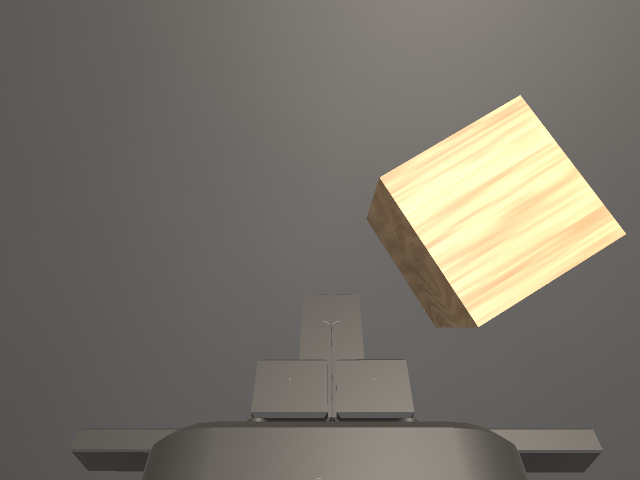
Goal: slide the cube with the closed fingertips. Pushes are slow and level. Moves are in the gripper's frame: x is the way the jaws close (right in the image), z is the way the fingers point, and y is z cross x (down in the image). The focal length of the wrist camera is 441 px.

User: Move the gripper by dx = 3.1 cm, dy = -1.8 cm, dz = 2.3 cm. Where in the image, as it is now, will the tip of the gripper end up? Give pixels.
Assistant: [420, 223]

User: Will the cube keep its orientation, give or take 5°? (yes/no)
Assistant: no

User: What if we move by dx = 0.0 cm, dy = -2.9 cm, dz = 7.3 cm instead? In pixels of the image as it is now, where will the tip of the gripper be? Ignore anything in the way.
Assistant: [329, 128]

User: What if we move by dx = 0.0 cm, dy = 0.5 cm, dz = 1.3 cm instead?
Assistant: [331, 291]
